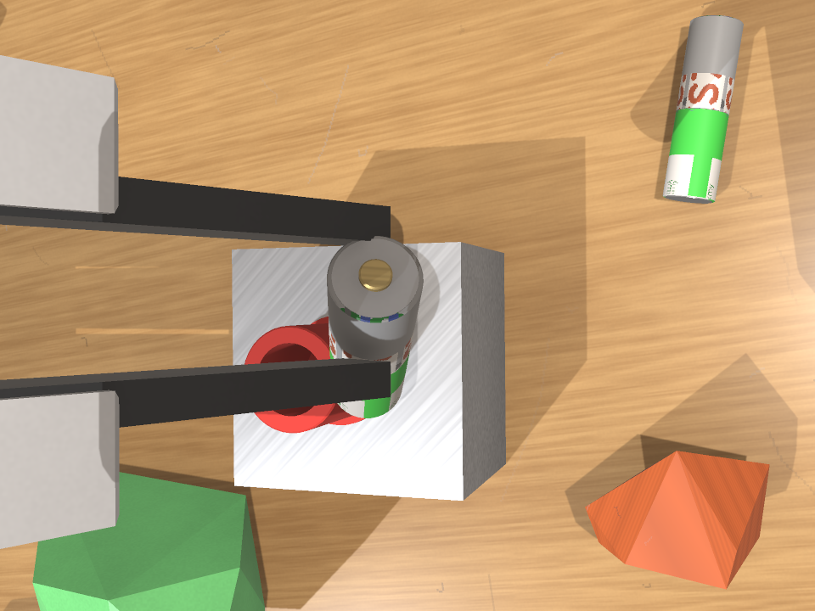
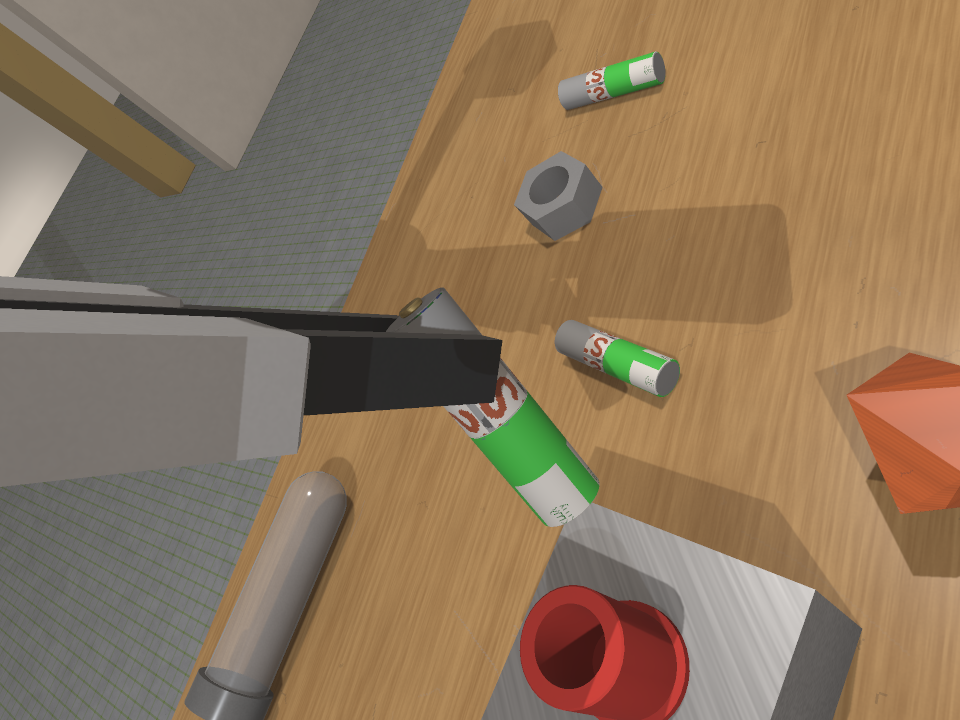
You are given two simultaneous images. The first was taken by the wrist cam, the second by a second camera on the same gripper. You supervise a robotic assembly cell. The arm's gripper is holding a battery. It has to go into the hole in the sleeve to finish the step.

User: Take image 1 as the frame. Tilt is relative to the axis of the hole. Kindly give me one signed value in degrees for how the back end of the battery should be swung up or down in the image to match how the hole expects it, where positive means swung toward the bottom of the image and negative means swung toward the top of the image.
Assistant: +18°
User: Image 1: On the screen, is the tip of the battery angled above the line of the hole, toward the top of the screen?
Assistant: No
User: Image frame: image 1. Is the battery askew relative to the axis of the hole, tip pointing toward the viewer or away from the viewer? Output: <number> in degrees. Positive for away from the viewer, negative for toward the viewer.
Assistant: 27
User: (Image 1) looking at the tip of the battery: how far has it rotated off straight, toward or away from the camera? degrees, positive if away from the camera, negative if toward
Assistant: +27°
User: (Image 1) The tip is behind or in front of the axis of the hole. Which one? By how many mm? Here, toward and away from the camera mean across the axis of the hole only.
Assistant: 26 mm in front
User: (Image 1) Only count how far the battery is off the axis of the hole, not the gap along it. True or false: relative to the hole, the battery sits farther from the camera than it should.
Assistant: False
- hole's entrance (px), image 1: (289, 379)
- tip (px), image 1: (367, 384)
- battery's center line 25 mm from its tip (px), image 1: (370, 339)
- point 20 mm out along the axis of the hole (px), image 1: (246, 387)
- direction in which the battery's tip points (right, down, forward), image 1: [-0.07, 0.40, 0.91]
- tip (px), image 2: (571, 501)
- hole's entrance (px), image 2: (568, 645)
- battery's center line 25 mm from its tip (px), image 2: (495, 410)
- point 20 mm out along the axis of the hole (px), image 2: (518, 629)
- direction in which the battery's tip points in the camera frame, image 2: [0.61, 0.75, 0.25]
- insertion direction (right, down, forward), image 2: [0.57, 0.43, 0.70]
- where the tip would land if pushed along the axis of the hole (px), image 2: (612, 526)
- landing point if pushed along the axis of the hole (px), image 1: (397, 376)
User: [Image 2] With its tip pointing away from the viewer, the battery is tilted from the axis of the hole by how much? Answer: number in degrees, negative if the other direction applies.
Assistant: -25
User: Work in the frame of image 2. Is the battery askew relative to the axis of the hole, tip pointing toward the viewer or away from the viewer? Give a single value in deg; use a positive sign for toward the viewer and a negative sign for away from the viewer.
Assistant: 25
